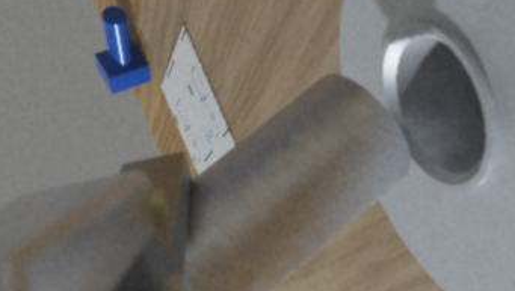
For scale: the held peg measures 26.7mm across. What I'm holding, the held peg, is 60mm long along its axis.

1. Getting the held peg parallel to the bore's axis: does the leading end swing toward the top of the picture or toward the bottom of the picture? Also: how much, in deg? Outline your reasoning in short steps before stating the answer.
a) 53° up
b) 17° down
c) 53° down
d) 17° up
Leading end at (362, 127)
30 mm back along its center line: (254, 216)
If it were straight, that would be at (232, 177)
The difference has a component of 44.3 px toward the bottom of the picture
At about 5.06 px/mm, that's 44.3 / 5.06 = 8.8 mm
Its rear end leans asin(8.8 / 30) = 17° that way, so its leading end points toward the top of the picture
Answer: b
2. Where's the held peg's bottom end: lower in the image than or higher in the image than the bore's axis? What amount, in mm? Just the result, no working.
higher, 1.6 mm
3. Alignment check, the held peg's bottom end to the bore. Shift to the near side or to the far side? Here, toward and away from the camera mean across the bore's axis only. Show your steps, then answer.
Leading end at (362, 127), bore at (430, 109)
Gap along the axis ≈ 14.5 mm
Pushed straight in, it lands at (420, 104)
Its miss has a component of 7.5 px to the far side
Scale that way ≈ 2.58 px/mm
Offset = 7.5 / 2.58 = 2.9 mm
Answer: near side
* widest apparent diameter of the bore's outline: 143 px
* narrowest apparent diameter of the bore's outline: 79 px
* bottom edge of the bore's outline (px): (455, 175)
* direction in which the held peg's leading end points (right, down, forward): [0.75, -0.61, 0.23]
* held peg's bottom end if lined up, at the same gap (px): (371, 132)
